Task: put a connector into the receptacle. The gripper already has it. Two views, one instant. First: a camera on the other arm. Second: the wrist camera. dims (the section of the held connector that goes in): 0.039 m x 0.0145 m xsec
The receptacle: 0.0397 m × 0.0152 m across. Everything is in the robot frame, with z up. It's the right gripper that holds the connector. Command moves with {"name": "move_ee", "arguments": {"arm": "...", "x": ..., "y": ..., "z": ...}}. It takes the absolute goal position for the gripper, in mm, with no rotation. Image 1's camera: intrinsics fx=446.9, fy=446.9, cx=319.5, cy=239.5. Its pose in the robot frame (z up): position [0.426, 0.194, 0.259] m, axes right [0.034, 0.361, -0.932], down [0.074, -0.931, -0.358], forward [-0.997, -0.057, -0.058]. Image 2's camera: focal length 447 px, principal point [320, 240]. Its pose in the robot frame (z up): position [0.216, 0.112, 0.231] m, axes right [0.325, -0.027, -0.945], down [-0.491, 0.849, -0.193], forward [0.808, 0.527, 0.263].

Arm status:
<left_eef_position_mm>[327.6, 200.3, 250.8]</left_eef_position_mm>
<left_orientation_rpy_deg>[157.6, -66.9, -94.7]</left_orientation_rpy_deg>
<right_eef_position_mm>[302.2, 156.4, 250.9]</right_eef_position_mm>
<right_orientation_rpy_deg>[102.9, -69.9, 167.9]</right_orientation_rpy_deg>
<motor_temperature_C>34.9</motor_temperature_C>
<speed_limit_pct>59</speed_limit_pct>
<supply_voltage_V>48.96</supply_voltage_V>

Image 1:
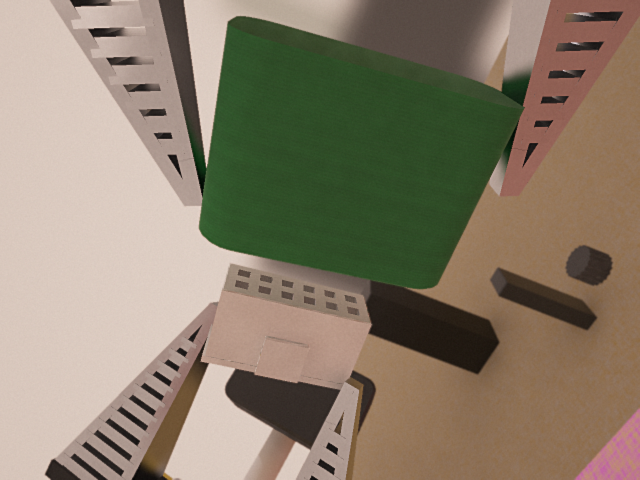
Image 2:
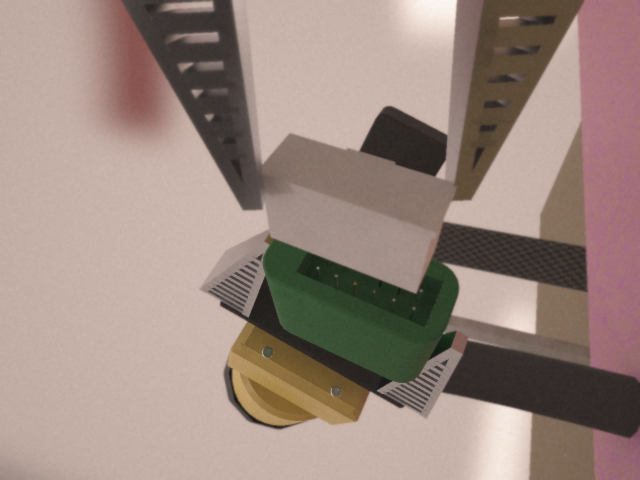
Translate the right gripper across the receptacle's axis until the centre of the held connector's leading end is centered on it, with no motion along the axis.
{"name": "move_ee", "arguments": {"arm": "right", "x": 304.0, "y": 156.0, "z": 245.7}}
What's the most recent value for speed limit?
59%
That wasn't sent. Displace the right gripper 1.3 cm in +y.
{"name": "move_ee", "arguments": {"arm": "right", "x": 302.2, "y": 169.4, "z": 250.9}}
